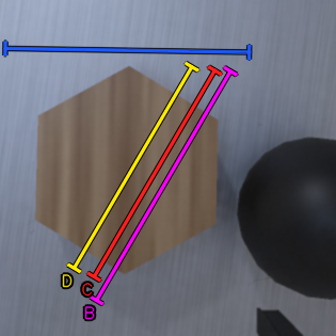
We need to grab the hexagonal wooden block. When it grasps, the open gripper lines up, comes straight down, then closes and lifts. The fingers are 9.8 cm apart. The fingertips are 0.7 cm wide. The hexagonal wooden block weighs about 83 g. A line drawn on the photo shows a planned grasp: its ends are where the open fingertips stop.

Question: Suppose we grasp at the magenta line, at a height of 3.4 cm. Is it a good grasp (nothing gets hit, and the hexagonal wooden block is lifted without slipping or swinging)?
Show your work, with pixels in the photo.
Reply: Open fingertips: (96, 300) and (230, 71)
Way in: clear.
The fingers overlap it by 0.3 cm from their tips.
Width at the pads: 6.5 cm
Once gripped, the pads press on it head-on.
Weight: about 83 g
Center of mass: (125, 162), 1.5 cm horizontally from the middle of where it's gripped
The pads can hold that.
Answer: Yes.
